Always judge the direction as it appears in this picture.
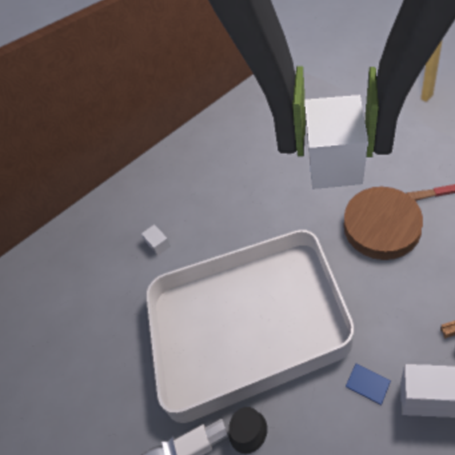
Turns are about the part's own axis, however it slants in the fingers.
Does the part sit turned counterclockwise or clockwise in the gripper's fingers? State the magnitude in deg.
7 deg counterclockwise
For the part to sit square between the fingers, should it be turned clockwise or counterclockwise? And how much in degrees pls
7 deg clockwise
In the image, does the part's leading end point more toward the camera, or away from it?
Away
